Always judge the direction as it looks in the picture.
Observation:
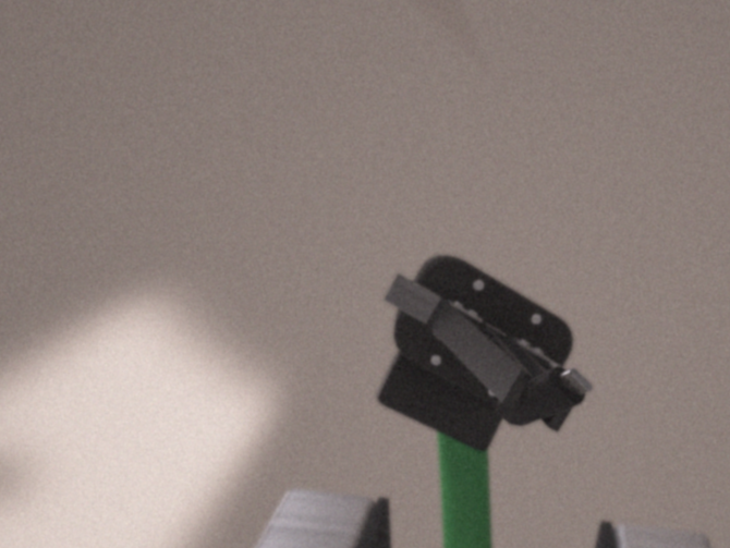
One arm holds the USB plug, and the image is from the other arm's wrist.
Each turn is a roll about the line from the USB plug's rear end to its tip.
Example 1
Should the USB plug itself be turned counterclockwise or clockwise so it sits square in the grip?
Counterclockwise
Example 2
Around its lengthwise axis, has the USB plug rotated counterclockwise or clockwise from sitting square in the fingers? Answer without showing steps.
Clockwise
